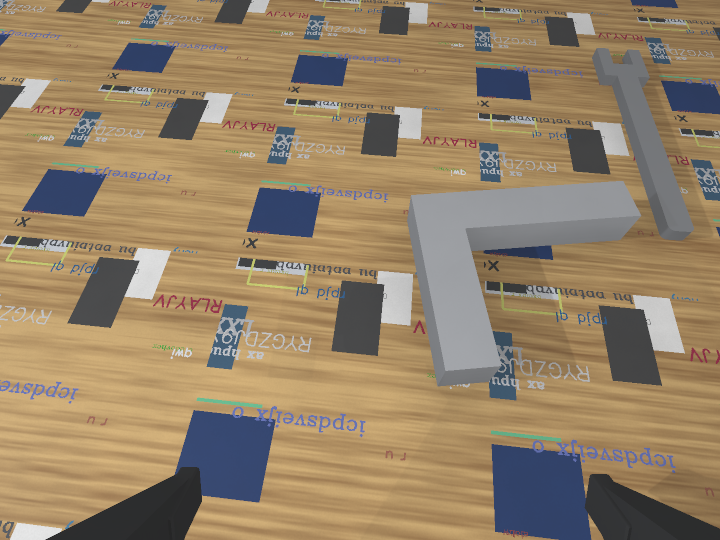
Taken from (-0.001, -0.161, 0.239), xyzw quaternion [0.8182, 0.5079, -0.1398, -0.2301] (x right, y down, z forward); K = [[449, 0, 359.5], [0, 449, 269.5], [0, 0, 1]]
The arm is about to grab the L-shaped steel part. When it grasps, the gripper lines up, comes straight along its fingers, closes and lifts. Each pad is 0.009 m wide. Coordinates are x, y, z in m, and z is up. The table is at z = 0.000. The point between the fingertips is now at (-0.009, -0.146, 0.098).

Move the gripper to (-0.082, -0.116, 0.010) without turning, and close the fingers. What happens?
A finger hits the L-shaped steel part on the way in.

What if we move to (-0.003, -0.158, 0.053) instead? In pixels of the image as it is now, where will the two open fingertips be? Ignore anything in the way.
(210, 531) and (516, 536)

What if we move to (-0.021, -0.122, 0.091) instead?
(268, 411) and (607, 417)
